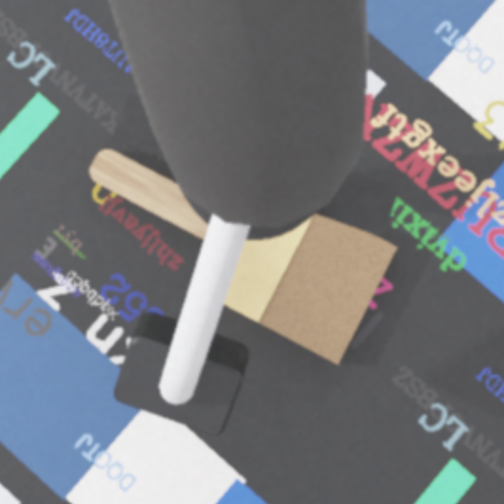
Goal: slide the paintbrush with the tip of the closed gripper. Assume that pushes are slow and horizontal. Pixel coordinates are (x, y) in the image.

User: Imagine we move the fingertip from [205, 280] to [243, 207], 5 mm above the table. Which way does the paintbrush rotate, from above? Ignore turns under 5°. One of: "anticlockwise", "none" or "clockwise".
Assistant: clockwise
